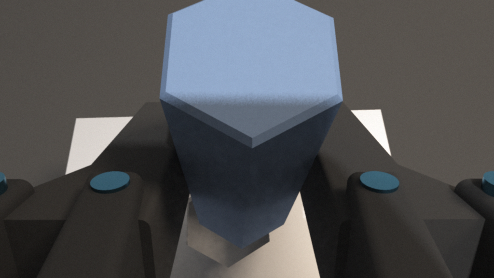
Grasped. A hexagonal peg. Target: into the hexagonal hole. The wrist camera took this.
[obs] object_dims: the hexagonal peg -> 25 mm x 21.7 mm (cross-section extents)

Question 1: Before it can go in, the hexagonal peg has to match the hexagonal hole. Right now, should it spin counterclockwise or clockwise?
counterclockwise

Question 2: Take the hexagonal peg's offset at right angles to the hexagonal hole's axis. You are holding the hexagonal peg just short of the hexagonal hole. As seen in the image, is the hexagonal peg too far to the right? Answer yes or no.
Yes

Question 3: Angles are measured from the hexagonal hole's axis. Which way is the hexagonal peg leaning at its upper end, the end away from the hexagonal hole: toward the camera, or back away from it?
Toward the camera

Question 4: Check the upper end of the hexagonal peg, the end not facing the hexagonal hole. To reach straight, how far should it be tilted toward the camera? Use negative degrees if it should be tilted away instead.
-4°

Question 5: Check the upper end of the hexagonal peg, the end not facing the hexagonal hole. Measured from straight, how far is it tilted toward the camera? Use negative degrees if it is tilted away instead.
4°

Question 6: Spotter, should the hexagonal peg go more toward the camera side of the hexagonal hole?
Yes

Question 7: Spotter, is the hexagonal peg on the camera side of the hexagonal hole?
No
